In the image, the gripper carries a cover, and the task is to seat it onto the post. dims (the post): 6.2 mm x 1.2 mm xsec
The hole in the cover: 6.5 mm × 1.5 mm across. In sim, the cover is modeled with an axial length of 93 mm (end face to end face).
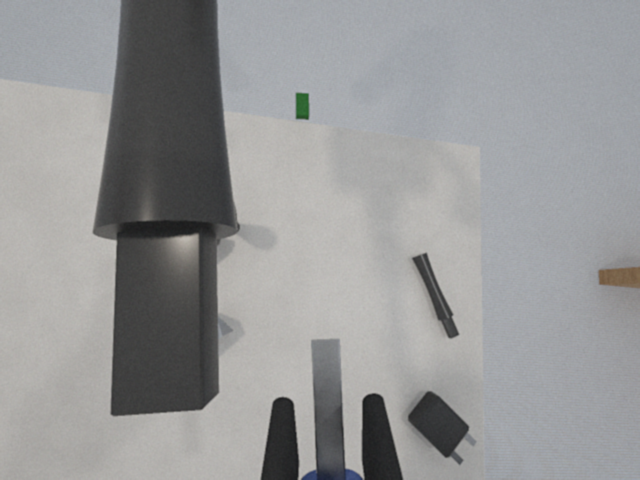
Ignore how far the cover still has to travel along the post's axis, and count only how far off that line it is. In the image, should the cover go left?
No
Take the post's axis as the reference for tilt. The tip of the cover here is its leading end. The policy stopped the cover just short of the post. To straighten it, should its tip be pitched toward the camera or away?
Its tip should be pitched away from the camera.
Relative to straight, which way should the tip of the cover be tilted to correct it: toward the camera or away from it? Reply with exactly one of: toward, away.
away
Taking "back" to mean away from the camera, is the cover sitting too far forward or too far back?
too far forward
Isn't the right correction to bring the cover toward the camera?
No
